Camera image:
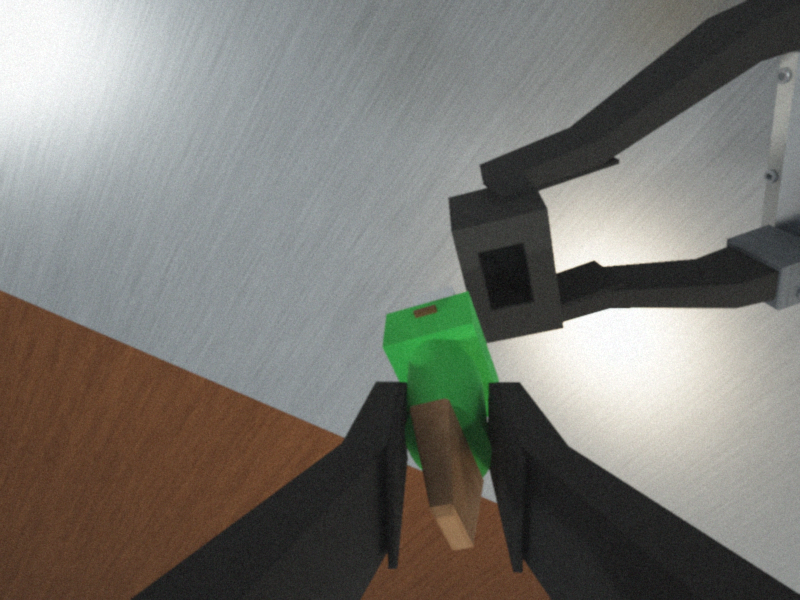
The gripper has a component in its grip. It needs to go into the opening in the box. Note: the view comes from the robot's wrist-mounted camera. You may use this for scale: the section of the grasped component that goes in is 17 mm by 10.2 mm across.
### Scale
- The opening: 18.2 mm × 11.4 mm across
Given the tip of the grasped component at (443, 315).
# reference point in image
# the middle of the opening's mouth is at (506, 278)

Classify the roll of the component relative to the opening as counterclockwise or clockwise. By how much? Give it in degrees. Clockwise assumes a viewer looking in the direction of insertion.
Counterclockwise, 4°
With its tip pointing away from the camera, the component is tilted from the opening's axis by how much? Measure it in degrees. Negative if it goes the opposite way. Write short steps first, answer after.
If it were straight, the component would be seen about 35° from end-on
It's seen about 35° from end-on
Its rear end leans 35 - 35 = 0°
=> 0
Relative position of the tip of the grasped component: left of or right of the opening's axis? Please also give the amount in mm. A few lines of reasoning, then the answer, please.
Tip at (443, 315), opening at (506, 278)
Gap along the axis ≈ 7.8 mm
Pushed straight in, it lands at (442, 299)
Its miss has a component of 66.6 px left
Scale that way ≈ 3.73 px/mm
Offset = 66.6 / 3.73 = 17.9 mm
=> Left, 17.9 mm
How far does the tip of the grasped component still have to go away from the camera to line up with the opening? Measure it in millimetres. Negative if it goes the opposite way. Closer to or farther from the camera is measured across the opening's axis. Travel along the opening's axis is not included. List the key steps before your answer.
Tip at (443, 315), opening at (506, 278)
Gap along the axis ≈ 7.8 mm
Pushed straight in, it lands at (442, 299)
Its miss has a component of 11.3 px away from the camera
Scale that way ≈ 3.12 px/mm
Offset = 11.3 / 3.12 = 3.6 mm
=> -3.6
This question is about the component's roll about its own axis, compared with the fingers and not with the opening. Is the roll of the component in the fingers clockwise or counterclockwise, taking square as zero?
Counterclockwise
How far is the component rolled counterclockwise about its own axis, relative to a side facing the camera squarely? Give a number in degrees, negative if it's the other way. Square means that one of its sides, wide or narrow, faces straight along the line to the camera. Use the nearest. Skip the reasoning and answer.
16
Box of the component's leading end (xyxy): [415, 285, 469, 343]
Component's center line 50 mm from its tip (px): (450, 475)
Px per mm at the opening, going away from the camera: 3.2
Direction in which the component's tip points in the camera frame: [0.05, -0.54, 0.84]
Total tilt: 0°
